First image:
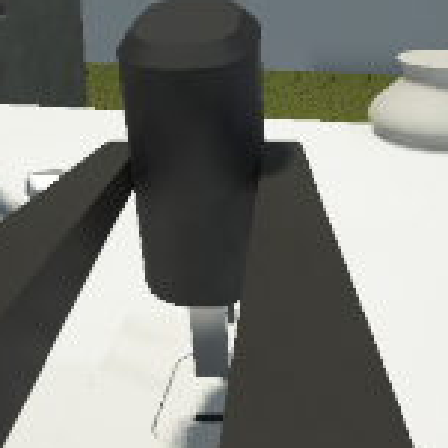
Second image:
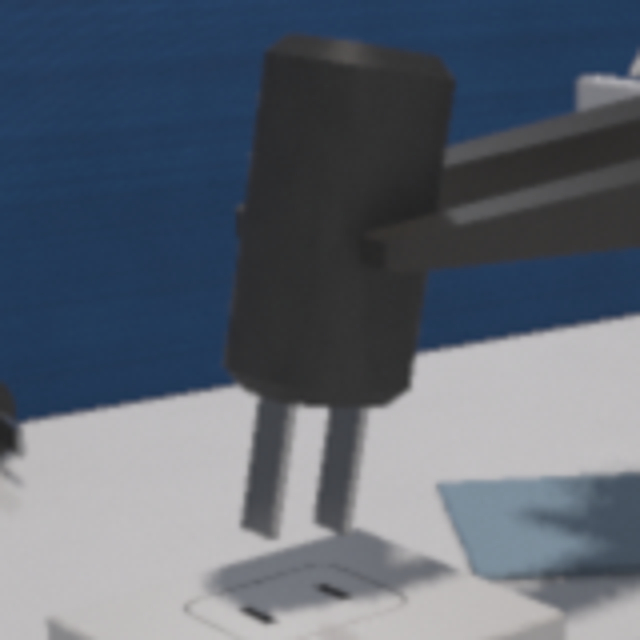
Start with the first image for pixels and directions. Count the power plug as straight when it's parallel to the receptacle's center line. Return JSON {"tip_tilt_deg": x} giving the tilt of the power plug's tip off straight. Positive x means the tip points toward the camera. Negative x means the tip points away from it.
{"tip_tilt_deg": -11}

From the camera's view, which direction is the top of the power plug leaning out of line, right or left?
Left

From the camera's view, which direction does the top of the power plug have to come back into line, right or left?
Right

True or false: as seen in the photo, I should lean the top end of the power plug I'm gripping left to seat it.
False
